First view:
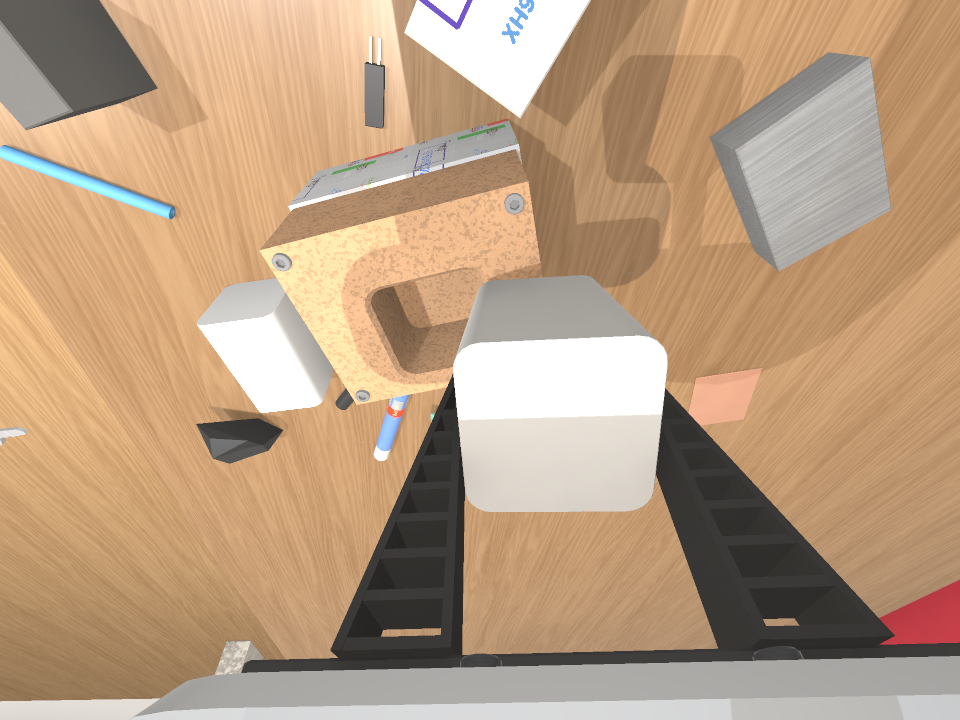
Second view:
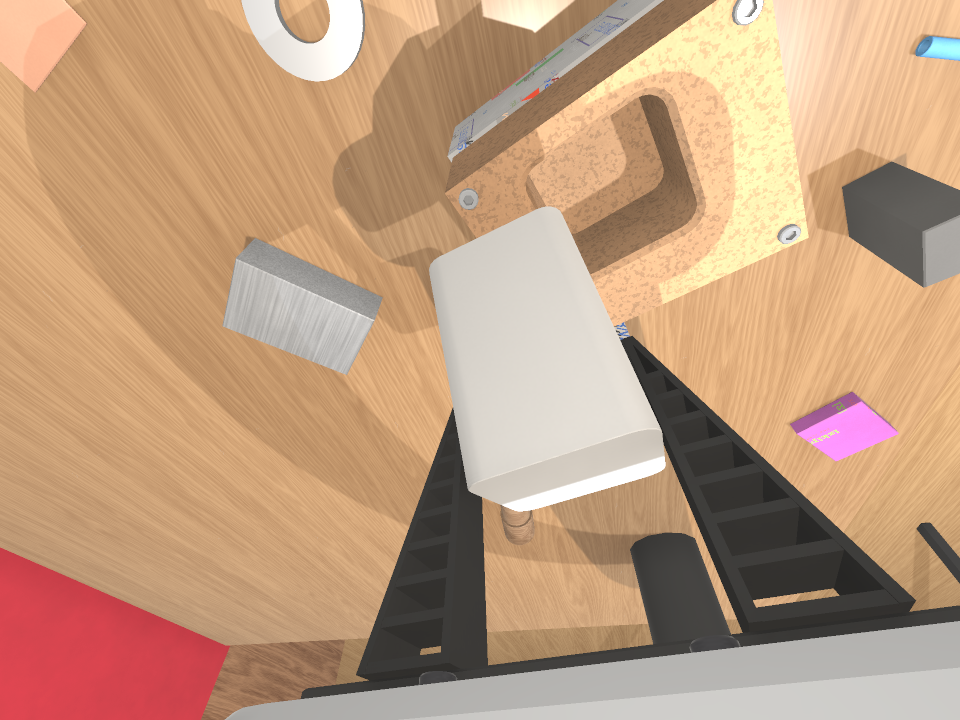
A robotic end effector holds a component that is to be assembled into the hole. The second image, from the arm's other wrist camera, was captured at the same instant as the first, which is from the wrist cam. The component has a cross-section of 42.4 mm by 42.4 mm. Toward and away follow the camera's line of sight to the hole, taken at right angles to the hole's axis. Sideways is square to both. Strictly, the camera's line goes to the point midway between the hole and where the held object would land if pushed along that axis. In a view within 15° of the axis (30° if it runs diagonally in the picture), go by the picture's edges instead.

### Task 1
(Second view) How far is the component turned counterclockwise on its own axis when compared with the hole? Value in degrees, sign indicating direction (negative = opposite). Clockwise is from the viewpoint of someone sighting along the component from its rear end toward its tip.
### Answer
-9

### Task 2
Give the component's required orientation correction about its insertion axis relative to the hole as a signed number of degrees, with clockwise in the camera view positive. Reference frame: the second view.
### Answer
-9°

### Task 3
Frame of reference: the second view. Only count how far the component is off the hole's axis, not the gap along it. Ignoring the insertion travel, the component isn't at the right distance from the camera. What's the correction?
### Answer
Bring it closer to the camera.

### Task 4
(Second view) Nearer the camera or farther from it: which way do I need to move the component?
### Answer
Nearer the camera.

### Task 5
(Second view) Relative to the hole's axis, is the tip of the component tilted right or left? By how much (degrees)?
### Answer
left, 5 deg

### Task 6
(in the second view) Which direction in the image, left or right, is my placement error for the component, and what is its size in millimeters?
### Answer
Left, 37.2 mm

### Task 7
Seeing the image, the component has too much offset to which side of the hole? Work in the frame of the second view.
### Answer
The left

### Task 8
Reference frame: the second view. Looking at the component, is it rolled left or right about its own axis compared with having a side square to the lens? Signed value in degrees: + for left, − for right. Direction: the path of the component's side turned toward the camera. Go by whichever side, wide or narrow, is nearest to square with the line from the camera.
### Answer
8

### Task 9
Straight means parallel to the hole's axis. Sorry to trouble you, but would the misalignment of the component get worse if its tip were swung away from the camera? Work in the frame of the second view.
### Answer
No

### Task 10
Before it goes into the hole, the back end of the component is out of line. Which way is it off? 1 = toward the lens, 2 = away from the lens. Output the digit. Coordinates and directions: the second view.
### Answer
2
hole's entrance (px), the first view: (438,329)
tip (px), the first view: (537,336)
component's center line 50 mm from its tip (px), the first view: (550,397)
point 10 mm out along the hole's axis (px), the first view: (437,345)
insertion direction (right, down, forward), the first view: [-0.03, -0.66, 0.75]
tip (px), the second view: (510,277)
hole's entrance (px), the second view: (613,200)
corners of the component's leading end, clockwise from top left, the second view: (421,264), (557,198), (585,288), (478,334)
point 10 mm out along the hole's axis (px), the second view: (620,212)
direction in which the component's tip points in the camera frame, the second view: [-0.19, -0.83, 0.52]
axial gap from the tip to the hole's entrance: 14.9 mm
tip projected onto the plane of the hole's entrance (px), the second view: (509,255)
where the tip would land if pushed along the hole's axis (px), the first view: (532,313)

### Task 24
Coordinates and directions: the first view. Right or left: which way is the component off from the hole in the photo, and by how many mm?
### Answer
Right, 37.4 mm

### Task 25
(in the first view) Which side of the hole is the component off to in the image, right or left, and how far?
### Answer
Right, 37.4 mm
